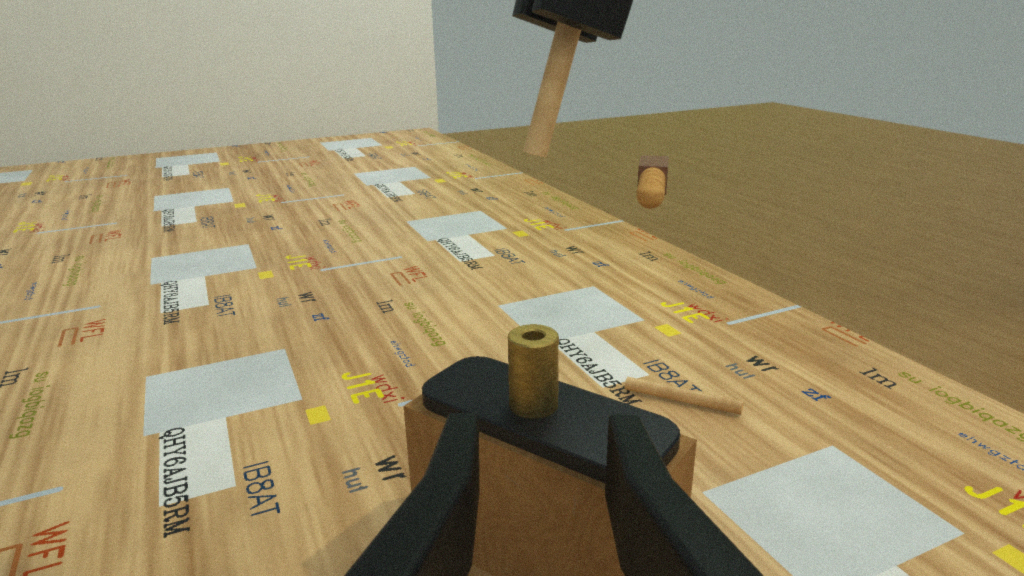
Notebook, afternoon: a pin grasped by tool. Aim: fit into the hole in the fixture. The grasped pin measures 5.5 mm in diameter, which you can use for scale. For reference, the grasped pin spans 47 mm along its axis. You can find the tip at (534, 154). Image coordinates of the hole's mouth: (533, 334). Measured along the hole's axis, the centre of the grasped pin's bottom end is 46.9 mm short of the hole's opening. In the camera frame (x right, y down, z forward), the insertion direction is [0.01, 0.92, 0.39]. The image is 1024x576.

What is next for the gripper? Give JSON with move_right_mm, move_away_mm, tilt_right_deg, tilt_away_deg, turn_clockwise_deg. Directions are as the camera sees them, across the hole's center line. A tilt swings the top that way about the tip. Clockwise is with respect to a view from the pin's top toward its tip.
{"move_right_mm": -0.6, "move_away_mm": 1.6, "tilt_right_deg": -16, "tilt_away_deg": -12, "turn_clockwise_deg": 0}
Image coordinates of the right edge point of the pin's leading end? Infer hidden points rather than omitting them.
(546, 157)
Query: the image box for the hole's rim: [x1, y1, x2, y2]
[521, 329, 544, 339]
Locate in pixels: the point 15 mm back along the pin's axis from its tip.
(552, 89)
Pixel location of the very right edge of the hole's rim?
(544, 334)
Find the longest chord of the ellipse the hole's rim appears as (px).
22
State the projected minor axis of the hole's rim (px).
10
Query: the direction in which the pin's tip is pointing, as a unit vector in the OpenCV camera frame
[-0.26, 0.95, 0.18]
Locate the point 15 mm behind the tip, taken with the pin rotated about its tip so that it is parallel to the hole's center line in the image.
(534, 87)
